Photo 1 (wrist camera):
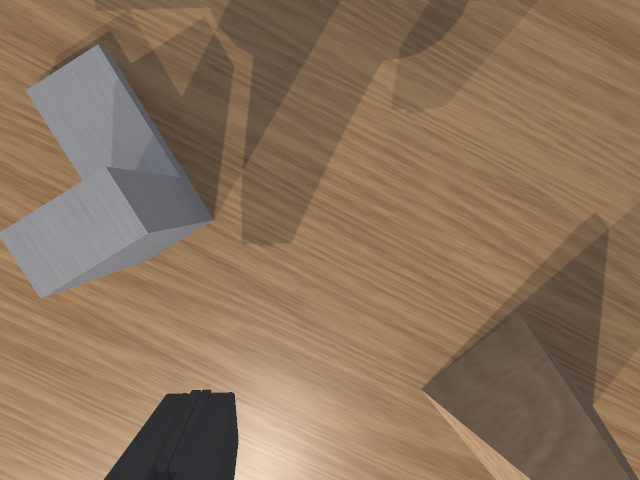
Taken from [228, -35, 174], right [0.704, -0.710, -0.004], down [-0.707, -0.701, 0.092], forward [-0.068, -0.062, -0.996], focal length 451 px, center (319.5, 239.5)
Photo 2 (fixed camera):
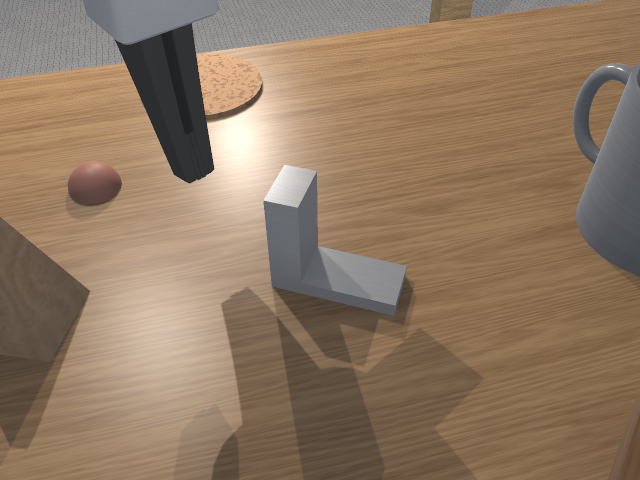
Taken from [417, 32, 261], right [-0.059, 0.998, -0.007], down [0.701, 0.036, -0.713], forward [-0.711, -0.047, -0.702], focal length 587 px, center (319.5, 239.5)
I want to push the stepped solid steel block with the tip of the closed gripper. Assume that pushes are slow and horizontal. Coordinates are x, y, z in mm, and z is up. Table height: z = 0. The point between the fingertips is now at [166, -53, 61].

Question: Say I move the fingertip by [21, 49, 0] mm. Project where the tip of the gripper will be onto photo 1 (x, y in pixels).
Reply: [121, 224]

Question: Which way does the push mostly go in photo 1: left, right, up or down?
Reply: up

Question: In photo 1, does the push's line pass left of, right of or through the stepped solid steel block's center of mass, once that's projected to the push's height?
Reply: Right of it

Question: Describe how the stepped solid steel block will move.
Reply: It slides, and turns counterclockwise by about 10° (seen from above).
